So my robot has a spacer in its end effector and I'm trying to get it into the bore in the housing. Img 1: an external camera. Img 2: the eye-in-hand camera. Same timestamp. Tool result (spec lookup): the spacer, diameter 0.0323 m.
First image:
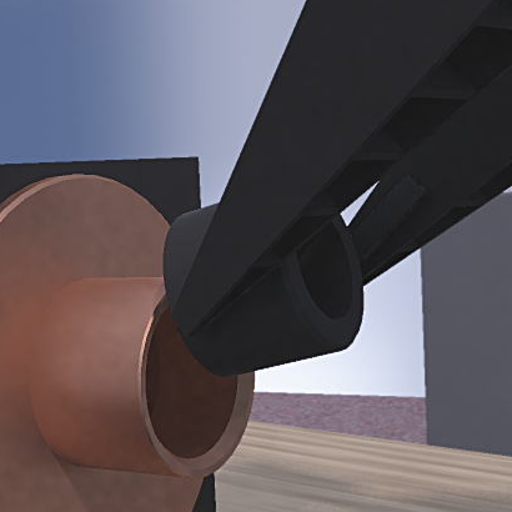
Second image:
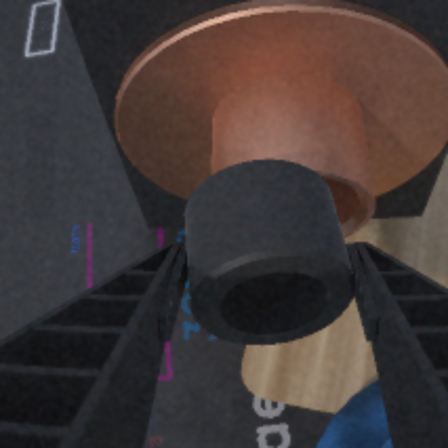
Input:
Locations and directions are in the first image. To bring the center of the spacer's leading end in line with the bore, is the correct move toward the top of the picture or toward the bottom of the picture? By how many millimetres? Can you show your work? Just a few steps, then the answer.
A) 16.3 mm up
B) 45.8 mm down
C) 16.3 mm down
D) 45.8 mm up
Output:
Leading end at (210,294), bore at (200,377)
Gap along the axis ≈ 8.7 mm
Pushed straight in, it lands at (172,294)
Its miss has a component of 82.3 px toward the top of the picture
Scale that way ≈ 5.05 px/mm
Offset = 82.3 / 5.05 = 16.3 mm
Answer: C
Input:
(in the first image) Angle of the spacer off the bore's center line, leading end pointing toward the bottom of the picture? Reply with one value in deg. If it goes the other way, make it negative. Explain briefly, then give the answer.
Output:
Leading end at (210,294)
20 mm back along its center line: (305,267)
If it were straight, that would be at (304,293)
The difference has a component of 26.4 px toward the top of the picture
At about 5.53 px/mm, that's 26.4 / 5.53 = 4.8 mm
Its rear end leans asin(4.8 / 20) = 14° that way, so its leading end points toward the bottom of the picture
Answer: +14
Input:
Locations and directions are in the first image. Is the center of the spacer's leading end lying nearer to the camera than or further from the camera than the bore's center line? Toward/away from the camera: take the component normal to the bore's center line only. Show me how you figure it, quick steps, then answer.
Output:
The first image: leading end at (210,294), bore at (200,377)
The second image: leading end at (259,214), bore at (293,215)
Let g be the gap along the axis, d the offset away from the first image's camera, and s the offset downward in the first image
s ≈ -16.3 mm
In the first image it looks 1.1 mm out along the axis: 0.83 g + 0.56 d + 0.02 s = 1.1
In the second image it looks -7.4 mm across the axis (right is positive): 0.99 d - 0.17 s = -7.4
Solving: g = 8.6 mm, d = -10.3 mm
Answer: nearer
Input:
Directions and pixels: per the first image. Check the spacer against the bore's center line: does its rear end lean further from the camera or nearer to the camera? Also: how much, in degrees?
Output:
4° further
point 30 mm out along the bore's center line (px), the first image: (337,383)
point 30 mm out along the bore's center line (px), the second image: (300,331)
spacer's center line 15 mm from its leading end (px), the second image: (268,269)
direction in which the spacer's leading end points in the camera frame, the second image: [-0.13, -0.74, 0.66]
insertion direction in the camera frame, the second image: [-0.04, -0.88, 0.48]
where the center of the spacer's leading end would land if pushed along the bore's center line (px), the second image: (258,179)
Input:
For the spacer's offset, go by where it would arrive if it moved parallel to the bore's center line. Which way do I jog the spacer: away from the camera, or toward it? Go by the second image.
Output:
away
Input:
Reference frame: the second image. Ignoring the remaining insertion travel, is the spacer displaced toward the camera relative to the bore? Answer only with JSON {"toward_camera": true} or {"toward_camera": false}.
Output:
{"toward_camera": true}
